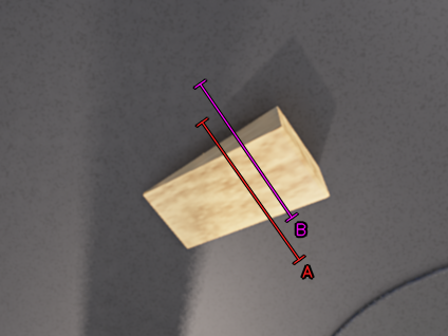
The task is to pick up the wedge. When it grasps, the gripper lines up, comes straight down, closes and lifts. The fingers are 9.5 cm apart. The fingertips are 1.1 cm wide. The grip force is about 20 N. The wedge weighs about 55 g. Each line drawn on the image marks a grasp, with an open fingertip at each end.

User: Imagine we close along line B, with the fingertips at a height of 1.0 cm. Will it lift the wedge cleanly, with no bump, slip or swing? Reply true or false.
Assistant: true
